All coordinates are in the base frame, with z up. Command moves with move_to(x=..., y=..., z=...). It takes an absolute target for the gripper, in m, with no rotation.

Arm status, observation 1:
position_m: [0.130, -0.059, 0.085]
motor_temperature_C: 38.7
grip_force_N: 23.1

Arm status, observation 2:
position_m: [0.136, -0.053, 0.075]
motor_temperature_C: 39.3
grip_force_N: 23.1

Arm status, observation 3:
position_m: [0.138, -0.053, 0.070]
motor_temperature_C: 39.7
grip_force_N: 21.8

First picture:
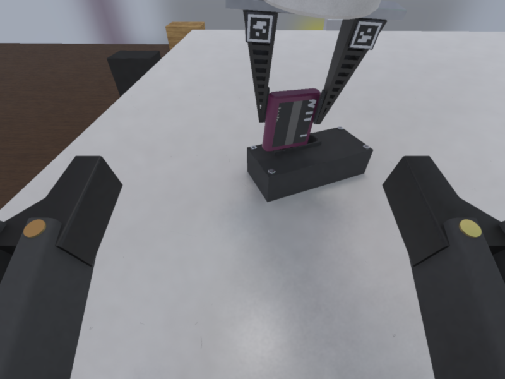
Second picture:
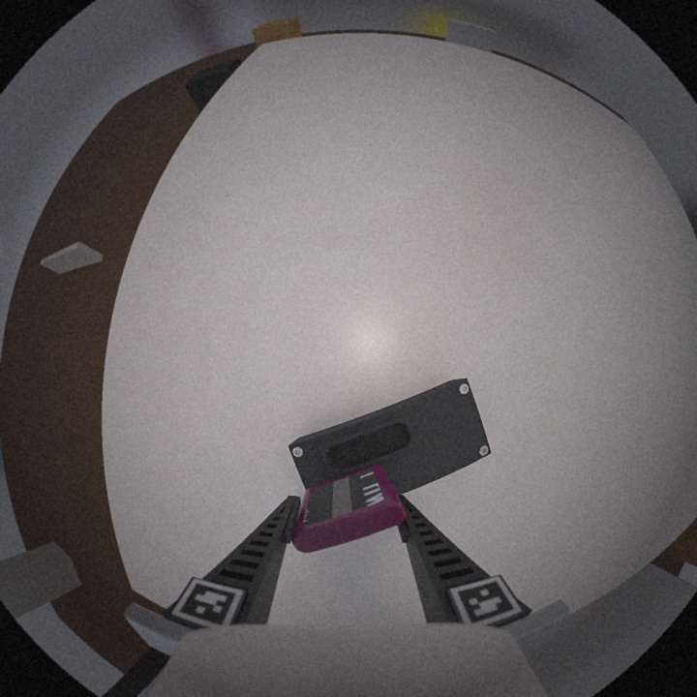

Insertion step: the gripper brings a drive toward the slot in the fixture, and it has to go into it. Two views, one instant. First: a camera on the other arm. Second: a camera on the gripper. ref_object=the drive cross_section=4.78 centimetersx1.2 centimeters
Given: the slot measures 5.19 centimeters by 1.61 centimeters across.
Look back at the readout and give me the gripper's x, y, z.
[0.138, -0.053, 0.070]
